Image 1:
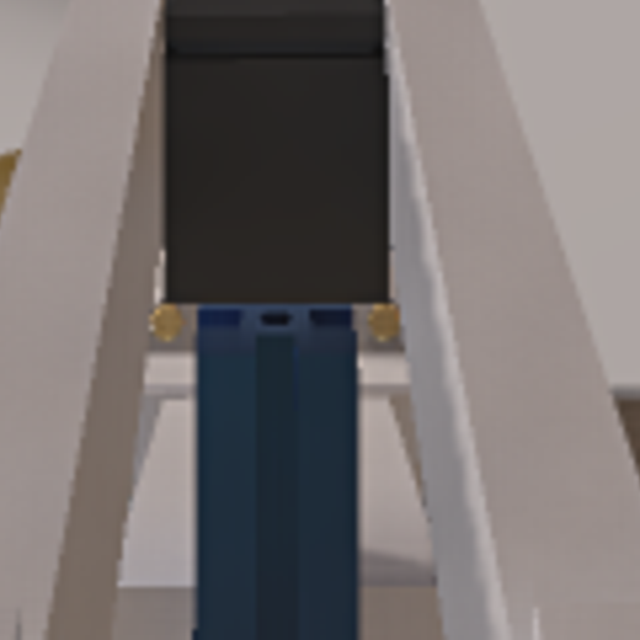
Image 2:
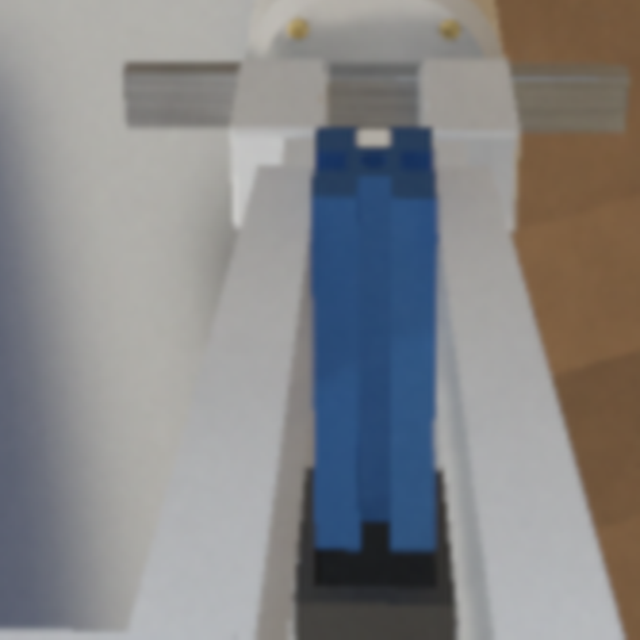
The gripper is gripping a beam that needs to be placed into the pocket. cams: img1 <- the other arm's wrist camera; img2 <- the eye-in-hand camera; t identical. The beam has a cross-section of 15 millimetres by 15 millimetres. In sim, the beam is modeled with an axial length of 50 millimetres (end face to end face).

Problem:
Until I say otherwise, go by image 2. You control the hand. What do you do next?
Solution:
It's lined up and straight, so push it straight in.
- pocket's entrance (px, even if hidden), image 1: (275, 256)
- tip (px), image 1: (276, 318)
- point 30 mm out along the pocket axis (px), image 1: (277, 594)
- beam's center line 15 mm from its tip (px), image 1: (276, 486)
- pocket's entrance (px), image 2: (375, 532)
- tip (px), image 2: (374, 499)
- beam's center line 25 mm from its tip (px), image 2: (374, 337)
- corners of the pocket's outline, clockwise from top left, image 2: (318, 482), (431, 483), (437, 588), (313, 585)
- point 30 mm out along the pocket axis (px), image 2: (374, 341)
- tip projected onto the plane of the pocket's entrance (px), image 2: (374, 534)
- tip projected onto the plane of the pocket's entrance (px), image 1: (275, 255)
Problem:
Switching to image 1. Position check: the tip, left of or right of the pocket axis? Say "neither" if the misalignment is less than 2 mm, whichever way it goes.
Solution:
neither
